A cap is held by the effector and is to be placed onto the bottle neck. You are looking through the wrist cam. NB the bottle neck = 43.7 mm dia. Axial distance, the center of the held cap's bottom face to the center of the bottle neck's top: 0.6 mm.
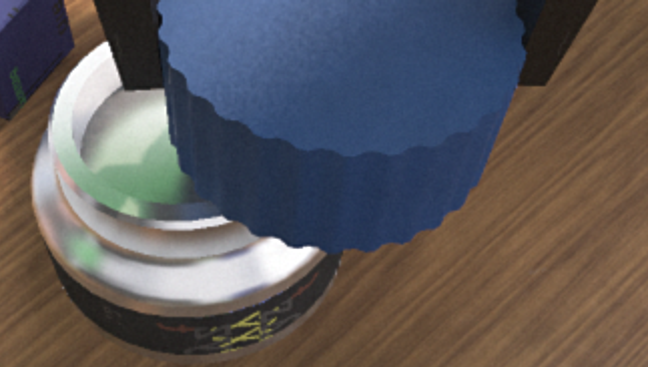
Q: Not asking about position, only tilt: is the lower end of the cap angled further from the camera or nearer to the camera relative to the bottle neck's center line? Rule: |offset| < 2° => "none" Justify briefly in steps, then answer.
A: Lower end at (330, 116)
20 mm back along its center line: (342, 29)
If it were straight, that would be at (339, 28)
The difference has a component of 0.7 px nearer to the camera
At about 5.08 px/mm, that's 0.7 / 5.08 = 0.1 mm
Its top leans asin(0.1 / 20) = 0° that way
=> none
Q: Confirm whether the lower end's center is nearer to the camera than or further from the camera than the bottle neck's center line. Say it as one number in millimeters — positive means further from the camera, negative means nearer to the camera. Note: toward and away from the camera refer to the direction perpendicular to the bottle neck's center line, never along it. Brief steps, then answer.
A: Lower end at (330, 116), bottle neck at (184, 110)
Gap along the axis ≈ 0.6 mm
Pushed straight on, it lands at (330, 119)
Its miss has a component of 9.3 px nearer to the camera
Scale that way ≈ 4.9 px/mm
Offset = 9.3 / 4.9 = 1.9 mm
=> -1.9
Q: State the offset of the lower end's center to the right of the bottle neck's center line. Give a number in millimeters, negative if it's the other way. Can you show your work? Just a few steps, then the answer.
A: Lower end at (330, 116), bottle neck at (184, 110)
Gap along the axis ≈ 0.6 mm
Pushed straight on, it lands at (330, 119)
Its miss has a component of 145.4 px to the right
Scale that way ≈ 6.47 px/mm
Offset = 145.4 / 6.47 = 22.5 mm
=> 22.5
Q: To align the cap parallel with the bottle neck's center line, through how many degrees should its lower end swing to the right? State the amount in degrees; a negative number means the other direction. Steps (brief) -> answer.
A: Lower end at (330, 116)
20 mm back along its center line: (342, 29)
If it were straight, that would be at (339, 28)
The difference has a component of 2.6 px to the right
At about 7.31 px/mm, that's 2.6 / 7.31 = 0.4 mm
Its top leans asin(0.4 / 20) = 1° that way, so its lower end points to the left
=> 1
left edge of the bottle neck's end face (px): (53, 116)
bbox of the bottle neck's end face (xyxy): [53, 17, 319, 221]
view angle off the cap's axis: 39°
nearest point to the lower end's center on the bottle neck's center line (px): (184, 108)
